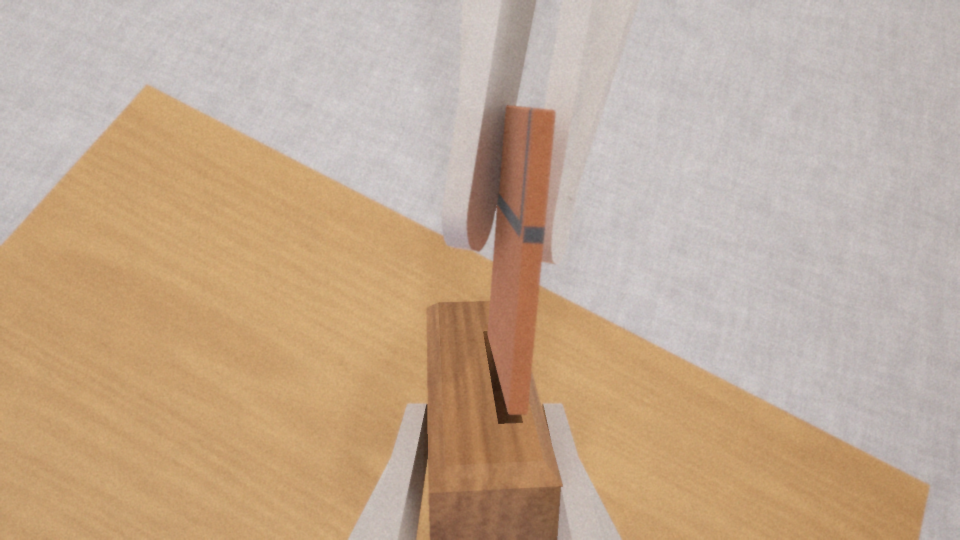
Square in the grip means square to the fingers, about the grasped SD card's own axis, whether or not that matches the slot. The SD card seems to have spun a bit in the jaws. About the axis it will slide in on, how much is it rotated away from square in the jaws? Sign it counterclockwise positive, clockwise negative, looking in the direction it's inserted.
25°
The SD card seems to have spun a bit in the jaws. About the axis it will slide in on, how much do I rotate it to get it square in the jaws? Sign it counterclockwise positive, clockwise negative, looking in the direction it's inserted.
-25°
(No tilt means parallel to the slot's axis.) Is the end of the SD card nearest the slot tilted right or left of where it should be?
left
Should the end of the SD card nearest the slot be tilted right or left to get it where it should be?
right
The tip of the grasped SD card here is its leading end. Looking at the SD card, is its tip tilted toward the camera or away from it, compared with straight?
toward
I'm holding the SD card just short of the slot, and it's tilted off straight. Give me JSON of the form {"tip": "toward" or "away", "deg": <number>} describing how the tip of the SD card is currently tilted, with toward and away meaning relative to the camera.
{"tip": "toward", "deg": 10}
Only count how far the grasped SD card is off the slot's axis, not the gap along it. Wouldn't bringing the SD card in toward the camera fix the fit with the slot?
No
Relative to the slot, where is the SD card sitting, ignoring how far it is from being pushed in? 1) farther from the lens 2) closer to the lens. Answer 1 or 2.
2
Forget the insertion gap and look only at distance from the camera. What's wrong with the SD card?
Too close to the camera.
